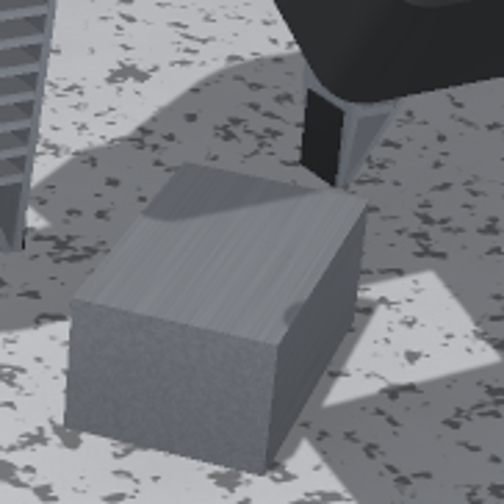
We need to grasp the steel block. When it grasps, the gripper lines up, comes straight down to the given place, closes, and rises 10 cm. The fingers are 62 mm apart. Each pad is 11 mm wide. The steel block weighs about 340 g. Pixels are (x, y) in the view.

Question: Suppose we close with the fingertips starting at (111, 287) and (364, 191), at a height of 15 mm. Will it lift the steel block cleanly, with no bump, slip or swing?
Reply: No
